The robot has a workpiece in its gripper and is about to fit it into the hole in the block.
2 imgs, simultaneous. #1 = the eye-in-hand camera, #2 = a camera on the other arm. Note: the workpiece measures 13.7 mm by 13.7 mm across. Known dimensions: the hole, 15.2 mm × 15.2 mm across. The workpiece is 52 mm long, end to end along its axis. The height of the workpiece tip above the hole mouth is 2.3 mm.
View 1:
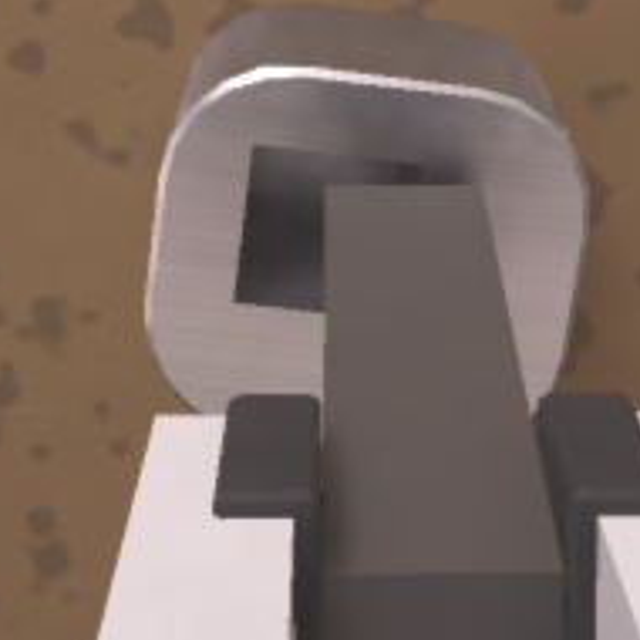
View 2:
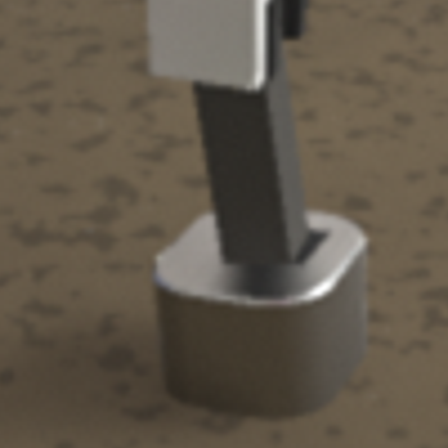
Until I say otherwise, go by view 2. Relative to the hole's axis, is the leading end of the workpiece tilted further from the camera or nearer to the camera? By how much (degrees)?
2° nearer
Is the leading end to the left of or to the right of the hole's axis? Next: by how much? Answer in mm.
3.0 mm left
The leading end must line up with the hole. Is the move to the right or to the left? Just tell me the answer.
Right
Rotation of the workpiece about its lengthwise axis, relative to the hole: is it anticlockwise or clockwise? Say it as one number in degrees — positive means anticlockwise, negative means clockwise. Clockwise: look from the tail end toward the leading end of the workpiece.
8
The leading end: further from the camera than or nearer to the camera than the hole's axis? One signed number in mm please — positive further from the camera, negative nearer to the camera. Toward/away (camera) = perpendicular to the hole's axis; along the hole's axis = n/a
-6.2
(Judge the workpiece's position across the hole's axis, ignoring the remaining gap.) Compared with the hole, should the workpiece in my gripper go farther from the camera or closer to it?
It should go farther from the camera.
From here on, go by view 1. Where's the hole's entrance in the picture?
(326, 234)
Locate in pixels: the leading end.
(403, 255)
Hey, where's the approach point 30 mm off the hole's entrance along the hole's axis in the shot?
(326, 388)
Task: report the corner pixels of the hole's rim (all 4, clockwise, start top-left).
(252, 143), (422, 164), (398, 322), (232, 302)
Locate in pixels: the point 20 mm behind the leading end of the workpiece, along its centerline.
(414, 375)
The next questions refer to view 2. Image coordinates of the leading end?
(266, 247)
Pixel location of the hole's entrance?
(281, 243)
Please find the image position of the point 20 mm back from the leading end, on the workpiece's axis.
(251, 150)
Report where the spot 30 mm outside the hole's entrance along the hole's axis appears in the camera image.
(274, 99)
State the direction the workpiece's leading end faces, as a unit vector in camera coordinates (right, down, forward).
[0.10, 0.88, 0.47]
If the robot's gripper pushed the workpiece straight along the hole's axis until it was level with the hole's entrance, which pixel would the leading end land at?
(266, 258)
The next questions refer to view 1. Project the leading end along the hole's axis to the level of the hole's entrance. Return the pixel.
(402, 246)
